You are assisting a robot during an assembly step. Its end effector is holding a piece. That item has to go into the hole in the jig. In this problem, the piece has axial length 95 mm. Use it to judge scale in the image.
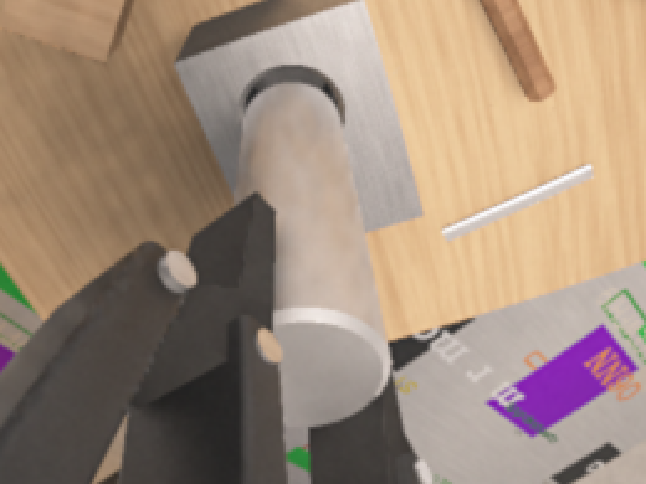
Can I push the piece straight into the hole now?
Yes. It's lined up and straight, so guide it straight in.

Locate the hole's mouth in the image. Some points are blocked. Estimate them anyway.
(291, 115)

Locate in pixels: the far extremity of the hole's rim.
(293, 157)

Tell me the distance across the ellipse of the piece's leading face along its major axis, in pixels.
88 px

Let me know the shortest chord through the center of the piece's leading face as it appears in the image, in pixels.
79 px

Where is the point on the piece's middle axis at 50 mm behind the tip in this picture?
(296, 222)

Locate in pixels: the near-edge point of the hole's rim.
(289, 70)

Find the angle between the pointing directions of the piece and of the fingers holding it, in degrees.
1 deg

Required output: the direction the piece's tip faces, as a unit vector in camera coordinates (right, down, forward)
[0.00, -0.55, 0.84]

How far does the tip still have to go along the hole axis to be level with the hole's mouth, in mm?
8.3 mm

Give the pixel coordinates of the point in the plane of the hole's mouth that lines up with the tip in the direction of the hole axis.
(291, 115)

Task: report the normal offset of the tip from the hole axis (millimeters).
0.1 mm
